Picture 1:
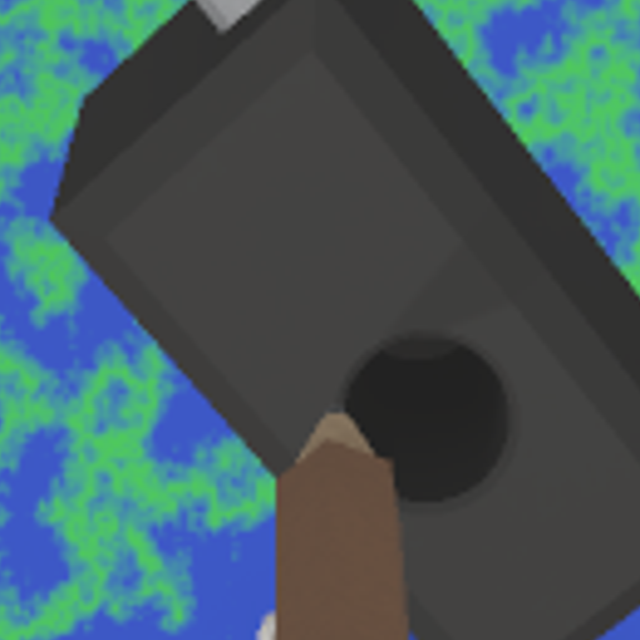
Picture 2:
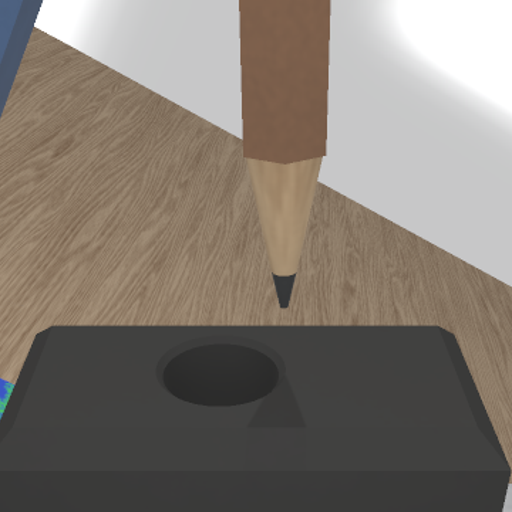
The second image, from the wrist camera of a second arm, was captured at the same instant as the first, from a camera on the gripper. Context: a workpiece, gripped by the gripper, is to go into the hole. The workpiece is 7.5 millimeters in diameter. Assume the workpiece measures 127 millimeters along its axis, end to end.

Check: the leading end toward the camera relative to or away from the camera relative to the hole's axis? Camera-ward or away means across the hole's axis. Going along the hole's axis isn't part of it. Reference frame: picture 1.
Toward
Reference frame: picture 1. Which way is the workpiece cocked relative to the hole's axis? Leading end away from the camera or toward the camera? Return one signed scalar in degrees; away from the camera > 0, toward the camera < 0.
-1
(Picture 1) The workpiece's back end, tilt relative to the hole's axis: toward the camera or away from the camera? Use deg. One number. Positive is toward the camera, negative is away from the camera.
-1
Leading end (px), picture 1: (335, 408)
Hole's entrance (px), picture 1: (426, 424)
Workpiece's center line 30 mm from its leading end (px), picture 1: (342, 619)
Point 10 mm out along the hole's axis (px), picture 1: (430, 483)
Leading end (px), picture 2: (284, 306)
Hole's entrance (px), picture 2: (220, 368)
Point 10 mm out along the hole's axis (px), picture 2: (218, 268)
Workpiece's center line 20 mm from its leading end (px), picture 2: (284, 78)
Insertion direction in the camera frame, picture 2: [0.00, 0.85, 0.53]
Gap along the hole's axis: 5 mm
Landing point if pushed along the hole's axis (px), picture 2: (282, 353)
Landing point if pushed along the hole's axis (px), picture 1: (335, 381)
